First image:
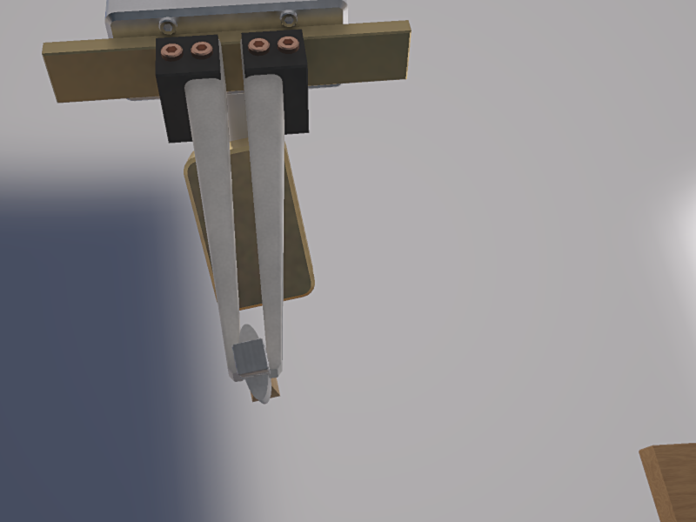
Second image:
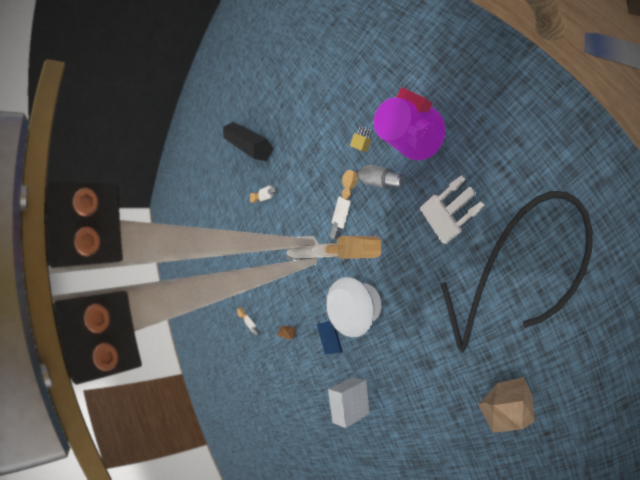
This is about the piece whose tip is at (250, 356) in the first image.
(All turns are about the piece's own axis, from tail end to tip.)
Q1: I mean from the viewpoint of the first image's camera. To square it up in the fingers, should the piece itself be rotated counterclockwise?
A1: no
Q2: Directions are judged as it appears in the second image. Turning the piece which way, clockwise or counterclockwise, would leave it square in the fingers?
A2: counterclockwise
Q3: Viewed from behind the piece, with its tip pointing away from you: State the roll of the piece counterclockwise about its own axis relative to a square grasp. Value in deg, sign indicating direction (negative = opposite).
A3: -7
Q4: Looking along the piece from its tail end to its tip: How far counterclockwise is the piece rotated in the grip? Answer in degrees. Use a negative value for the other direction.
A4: -7
